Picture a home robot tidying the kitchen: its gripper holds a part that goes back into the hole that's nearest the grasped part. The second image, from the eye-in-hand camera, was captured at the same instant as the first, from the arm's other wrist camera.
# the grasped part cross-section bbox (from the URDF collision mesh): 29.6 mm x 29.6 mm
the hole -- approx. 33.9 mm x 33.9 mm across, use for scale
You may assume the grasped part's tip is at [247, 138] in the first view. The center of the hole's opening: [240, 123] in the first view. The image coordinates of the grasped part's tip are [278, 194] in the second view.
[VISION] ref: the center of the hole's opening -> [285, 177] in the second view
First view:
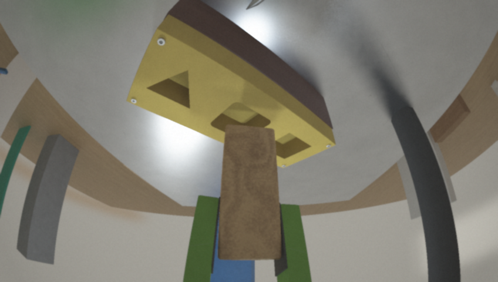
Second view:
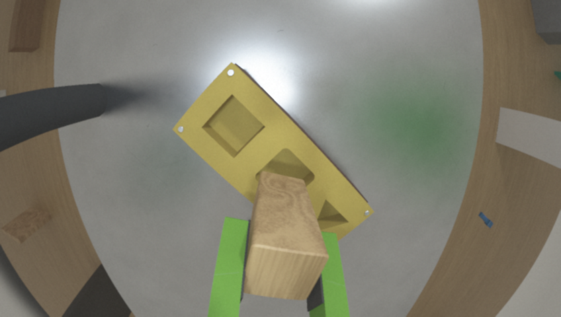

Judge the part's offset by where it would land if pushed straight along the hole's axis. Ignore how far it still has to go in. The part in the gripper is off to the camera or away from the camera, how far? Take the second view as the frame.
Away from the camera, 5 mm.
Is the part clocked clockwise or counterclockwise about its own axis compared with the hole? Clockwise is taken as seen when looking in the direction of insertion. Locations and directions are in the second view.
Counterclockwise
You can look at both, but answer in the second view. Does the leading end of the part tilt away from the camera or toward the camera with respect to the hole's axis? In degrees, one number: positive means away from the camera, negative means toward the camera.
0
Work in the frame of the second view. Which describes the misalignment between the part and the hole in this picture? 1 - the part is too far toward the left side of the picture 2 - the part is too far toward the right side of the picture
1
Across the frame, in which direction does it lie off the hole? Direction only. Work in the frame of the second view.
left
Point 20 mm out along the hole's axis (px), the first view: [239, 146]
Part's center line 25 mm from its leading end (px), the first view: [246, 174]
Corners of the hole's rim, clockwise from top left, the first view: [208, 124], [236, 100], [273, 121], [243, 140]
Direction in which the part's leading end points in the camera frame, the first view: [0.00, -0.85, 0.53]
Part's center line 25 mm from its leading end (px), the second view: [279, 214]
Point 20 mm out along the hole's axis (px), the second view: [286, 188]
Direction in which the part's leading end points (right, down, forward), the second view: [-0.03, -0.30, 0.95]
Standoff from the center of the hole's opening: 17 mm
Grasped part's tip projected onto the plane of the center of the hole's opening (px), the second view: [277, 184]
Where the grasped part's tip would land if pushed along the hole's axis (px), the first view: [247, 118]
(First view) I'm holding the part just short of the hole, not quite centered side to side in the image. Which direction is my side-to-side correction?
Leftward.
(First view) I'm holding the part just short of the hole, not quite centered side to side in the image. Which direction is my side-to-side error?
Rightward.
